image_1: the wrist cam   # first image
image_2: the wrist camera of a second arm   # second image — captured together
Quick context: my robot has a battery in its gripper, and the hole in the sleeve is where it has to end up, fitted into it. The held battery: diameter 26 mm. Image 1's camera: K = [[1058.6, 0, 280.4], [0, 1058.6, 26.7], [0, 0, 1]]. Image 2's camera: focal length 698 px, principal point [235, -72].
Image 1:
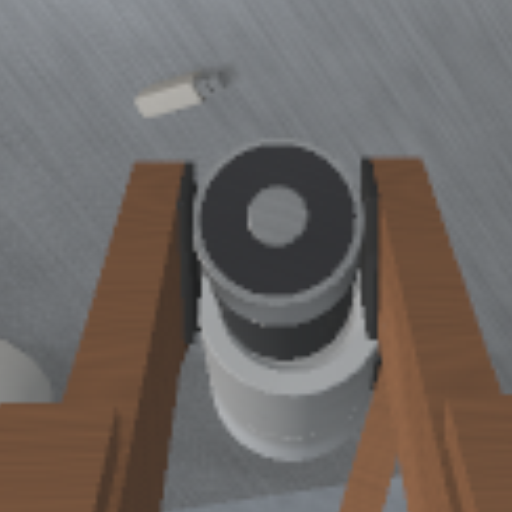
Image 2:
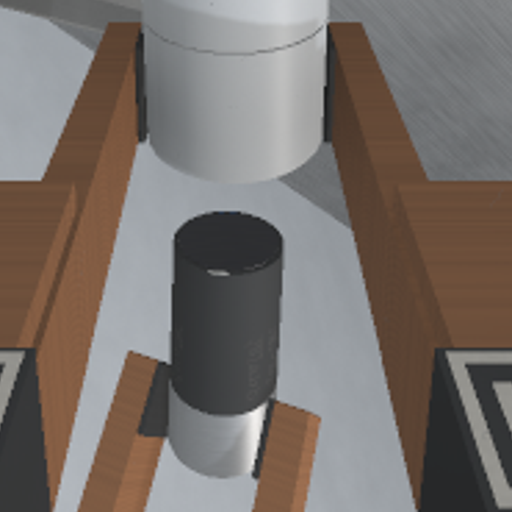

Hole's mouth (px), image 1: [292, 299]
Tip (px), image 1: [285, 290]
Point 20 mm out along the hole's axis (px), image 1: [292, 260]
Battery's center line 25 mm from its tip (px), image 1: [282, 258]
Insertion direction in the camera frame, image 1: [0.01, 0.60, 0.80]
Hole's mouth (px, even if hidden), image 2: [235, 128]
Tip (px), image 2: [228, 239]
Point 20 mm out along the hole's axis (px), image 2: [235, 199]
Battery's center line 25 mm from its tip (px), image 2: [225, 337]
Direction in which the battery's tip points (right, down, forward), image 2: [0.04, -0.99, -0.13]
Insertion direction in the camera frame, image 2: [0.00, -0.95, -0.31]
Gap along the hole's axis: 24.5 mm
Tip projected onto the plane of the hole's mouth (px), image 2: [228, 149]
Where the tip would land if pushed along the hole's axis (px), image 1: [286, 337]

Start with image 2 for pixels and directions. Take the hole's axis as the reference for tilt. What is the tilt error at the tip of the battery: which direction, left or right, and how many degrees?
Right, 2°

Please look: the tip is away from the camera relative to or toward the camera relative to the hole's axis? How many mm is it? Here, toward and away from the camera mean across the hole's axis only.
8.3 mm toward

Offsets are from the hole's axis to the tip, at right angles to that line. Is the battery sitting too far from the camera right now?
No

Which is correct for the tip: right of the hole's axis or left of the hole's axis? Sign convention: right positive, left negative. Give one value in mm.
-1.5

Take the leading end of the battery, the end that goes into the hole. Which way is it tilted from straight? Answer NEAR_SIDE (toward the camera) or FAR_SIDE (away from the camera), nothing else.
FAR_SIDE

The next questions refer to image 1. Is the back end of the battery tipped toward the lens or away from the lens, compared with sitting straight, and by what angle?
Toward the lens, 10°
